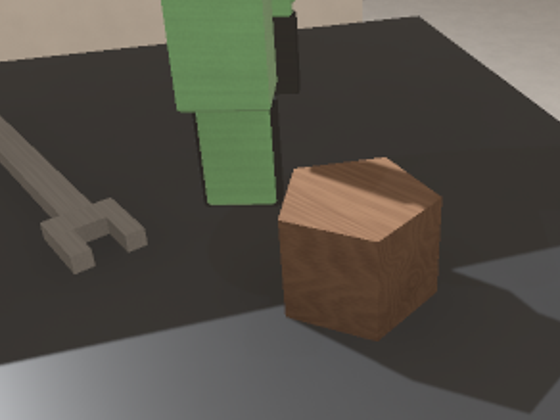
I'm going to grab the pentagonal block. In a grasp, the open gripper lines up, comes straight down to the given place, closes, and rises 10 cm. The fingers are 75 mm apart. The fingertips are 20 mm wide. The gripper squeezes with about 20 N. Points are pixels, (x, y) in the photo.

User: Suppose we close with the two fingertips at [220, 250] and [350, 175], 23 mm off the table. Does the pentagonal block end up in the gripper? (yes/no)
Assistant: no
